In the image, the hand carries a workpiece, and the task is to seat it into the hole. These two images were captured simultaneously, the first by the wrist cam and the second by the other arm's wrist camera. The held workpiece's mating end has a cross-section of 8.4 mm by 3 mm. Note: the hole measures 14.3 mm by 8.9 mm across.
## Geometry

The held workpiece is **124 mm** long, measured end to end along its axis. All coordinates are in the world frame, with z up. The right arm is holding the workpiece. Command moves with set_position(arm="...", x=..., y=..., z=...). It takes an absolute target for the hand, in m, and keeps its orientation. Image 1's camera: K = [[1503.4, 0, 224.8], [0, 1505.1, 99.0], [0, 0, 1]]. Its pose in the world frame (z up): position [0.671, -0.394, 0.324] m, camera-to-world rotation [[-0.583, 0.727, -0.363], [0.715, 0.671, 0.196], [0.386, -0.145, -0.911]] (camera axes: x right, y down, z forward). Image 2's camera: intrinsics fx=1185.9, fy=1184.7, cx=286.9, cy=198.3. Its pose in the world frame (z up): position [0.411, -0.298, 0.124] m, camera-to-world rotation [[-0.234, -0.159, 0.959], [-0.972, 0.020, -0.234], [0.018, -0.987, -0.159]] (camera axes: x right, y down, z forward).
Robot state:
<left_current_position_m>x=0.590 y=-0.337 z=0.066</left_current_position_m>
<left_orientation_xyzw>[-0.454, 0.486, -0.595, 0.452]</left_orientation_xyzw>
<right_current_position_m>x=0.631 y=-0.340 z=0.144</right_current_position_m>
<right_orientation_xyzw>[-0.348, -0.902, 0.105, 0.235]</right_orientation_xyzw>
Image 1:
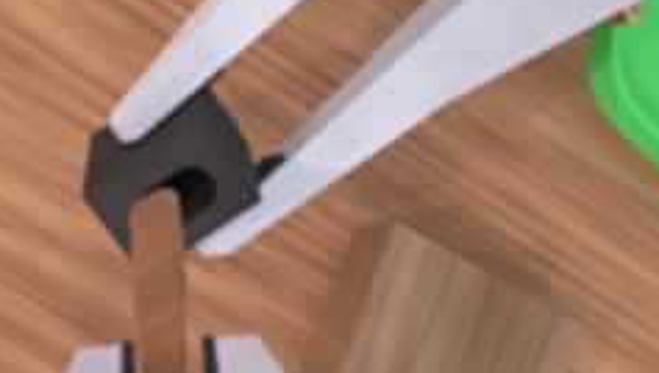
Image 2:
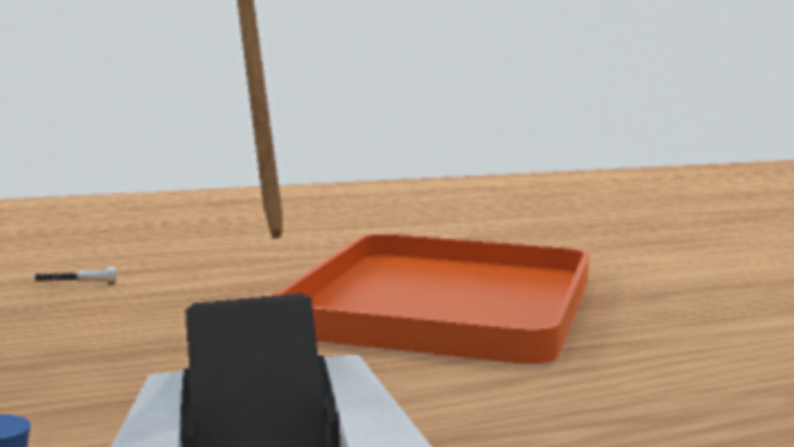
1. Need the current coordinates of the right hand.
x=0.631 y=-0.340 z=0.144
